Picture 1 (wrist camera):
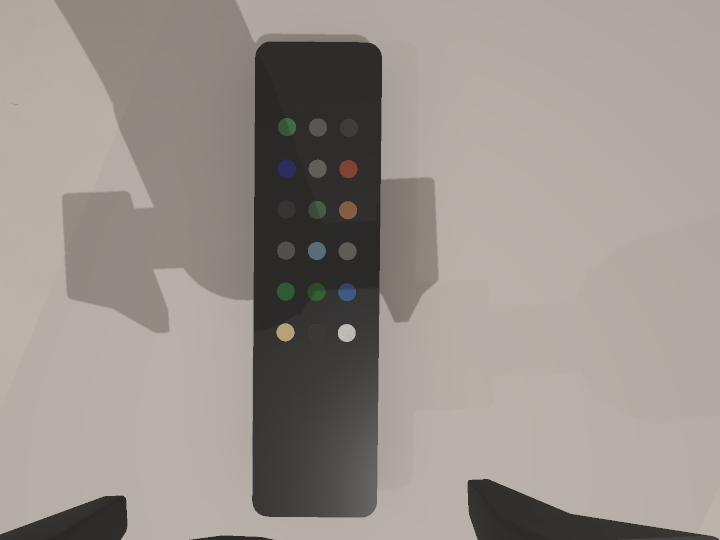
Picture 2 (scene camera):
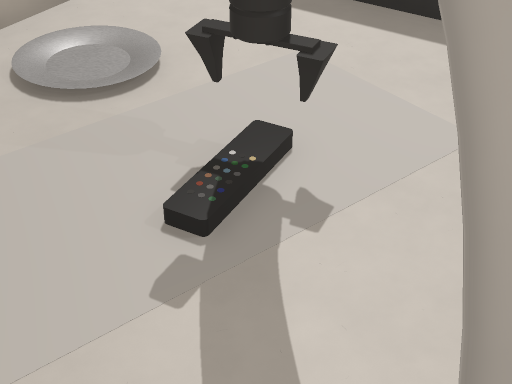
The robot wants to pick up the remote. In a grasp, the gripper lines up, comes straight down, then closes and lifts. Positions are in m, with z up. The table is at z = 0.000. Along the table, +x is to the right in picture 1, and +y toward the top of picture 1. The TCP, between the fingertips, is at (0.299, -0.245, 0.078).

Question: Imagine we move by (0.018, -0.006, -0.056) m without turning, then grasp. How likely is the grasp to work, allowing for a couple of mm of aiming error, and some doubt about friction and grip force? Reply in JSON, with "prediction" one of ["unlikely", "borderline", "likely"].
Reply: {"prediction": "unlikely"}

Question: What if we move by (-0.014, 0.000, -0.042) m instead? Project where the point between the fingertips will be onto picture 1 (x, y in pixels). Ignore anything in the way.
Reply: (274, 445)

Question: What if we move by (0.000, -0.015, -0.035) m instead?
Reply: (310, 495)
